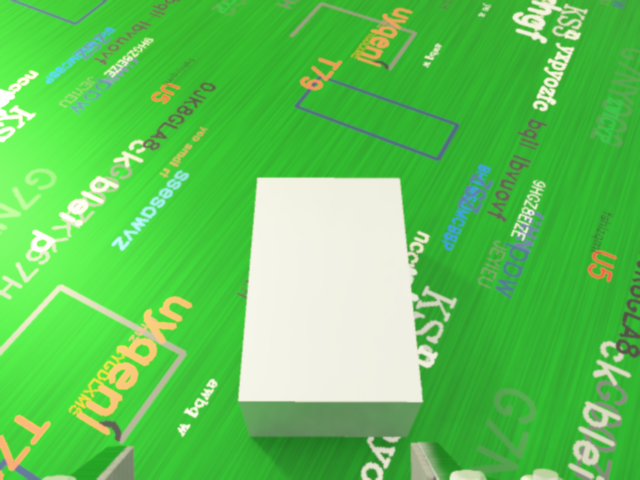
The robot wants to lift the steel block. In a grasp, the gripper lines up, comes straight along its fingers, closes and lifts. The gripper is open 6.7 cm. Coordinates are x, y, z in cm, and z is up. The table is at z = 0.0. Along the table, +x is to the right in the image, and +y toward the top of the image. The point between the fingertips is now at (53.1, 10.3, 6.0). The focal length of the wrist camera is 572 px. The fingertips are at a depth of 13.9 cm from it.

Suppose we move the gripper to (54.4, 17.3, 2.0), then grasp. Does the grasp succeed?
Yes.
